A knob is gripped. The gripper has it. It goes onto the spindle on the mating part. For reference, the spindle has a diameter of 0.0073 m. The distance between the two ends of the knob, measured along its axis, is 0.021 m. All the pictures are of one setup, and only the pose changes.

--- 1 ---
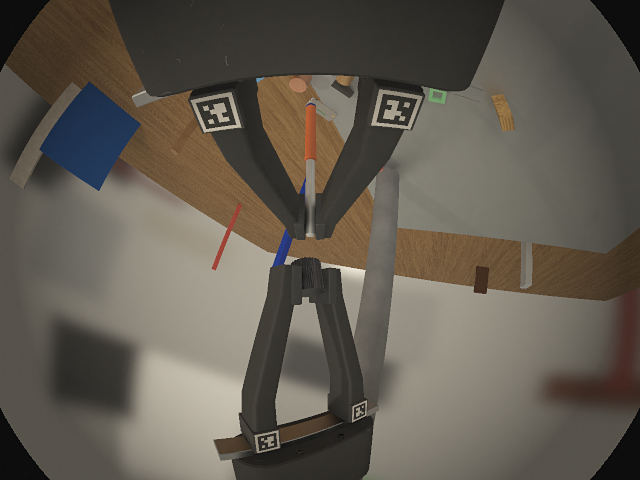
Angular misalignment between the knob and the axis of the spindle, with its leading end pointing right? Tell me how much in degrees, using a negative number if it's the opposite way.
-6.1
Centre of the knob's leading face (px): (305, 263)
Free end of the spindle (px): (310, 236)
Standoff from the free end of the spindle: 20.0 mm

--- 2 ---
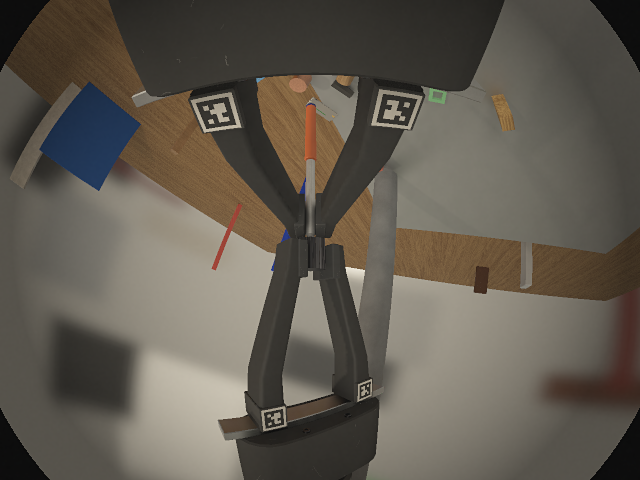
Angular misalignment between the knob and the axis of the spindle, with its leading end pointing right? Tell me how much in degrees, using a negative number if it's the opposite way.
-0.2
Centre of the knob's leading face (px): (310, 240)
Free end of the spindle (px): (310, 236)
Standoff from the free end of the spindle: 2.9 mm

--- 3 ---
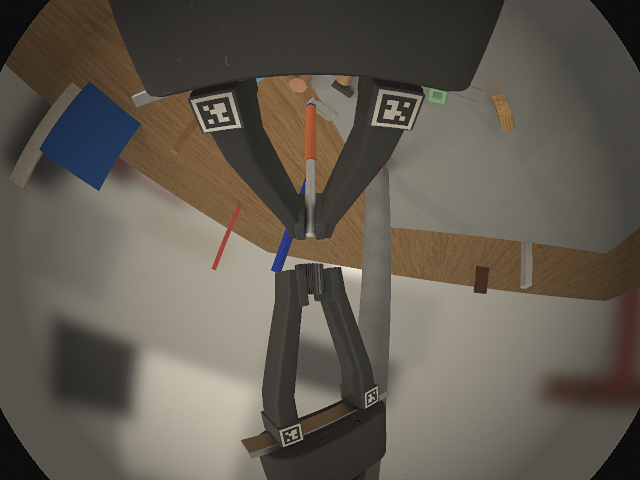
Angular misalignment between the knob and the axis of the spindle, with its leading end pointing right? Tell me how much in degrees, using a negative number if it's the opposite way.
-2.2
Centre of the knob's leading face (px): (309, 265)
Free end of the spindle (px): (310, 236)
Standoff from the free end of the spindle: 19.8 mm

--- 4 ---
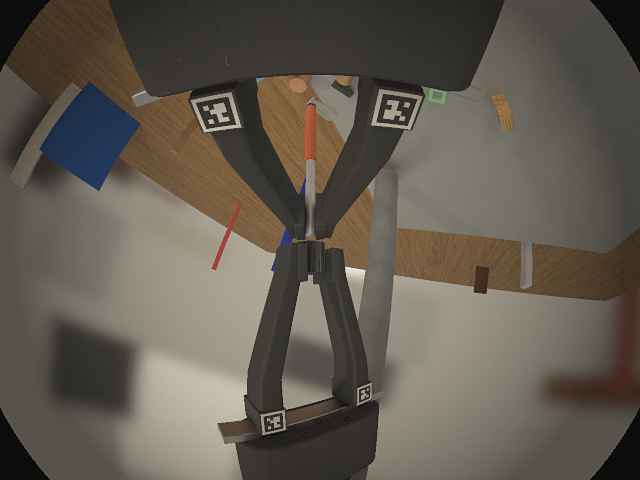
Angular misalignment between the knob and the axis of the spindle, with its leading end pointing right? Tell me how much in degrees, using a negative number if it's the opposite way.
0.0
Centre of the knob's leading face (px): (310, 244)
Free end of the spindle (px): (310, 236)
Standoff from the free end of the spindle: 5.7 mm
